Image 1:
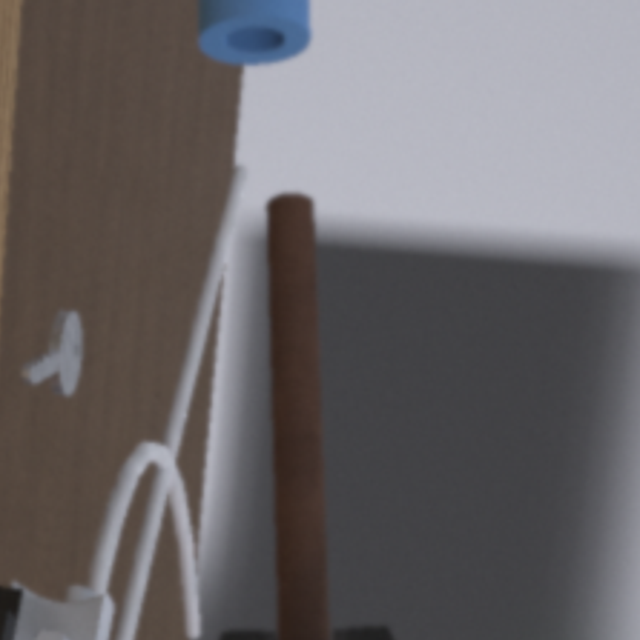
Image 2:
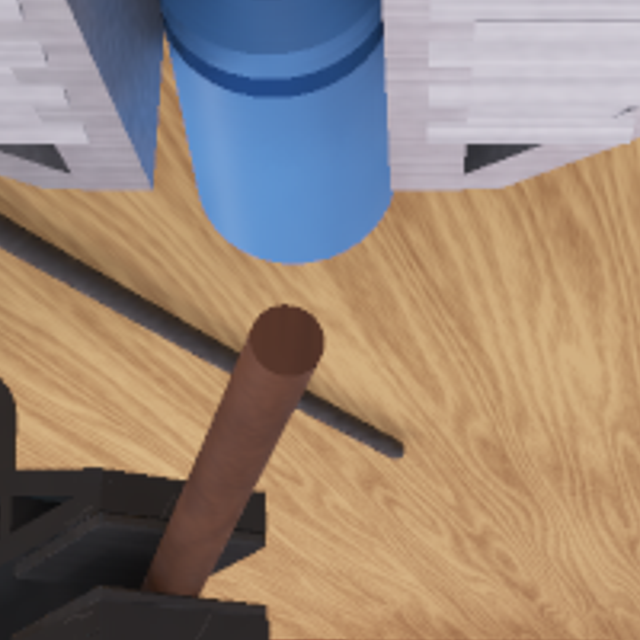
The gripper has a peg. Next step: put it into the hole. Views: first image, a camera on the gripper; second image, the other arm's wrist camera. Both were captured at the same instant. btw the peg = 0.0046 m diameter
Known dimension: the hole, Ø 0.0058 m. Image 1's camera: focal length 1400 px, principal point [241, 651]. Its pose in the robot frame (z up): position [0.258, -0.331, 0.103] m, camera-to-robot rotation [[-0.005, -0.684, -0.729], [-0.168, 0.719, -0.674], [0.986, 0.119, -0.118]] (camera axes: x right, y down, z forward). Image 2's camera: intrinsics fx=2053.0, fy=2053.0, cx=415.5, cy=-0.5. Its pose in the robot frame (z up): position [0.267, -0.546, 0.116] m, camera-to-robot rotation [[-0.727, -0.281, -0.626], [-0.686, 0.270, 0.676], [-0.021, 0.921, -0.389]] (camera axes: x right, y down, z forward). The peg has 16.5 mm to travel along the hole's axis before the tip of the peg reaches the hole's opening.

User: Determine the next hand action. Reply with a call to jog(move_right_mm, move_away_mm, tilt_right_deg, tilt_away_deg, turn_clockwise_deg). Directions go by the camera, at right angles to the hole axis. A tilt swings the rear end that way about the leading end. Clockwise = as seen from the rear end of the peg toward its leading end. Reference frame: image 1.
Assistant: jog(-3.0, 1.5, 0, 13, 0)
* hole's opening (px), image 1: [254, 41]
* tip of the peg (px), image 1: [290, 205]
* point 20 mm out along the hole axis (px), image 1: [260, 248]
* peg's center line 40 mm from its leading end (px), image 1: [303, 609]
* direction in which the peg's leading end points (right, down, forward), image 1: [-0.02, -0.97, 0.23]
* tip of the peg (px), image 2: [287, 340]
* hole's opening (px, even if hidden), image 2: [296, 172]
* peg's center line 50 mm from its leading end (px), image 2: [176, 579]
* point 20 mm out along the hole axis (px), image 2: [312, 315]
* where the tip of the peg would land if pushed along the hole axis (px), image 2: [270, 223]
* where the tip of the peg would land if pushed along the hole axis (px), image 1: [285, 33]
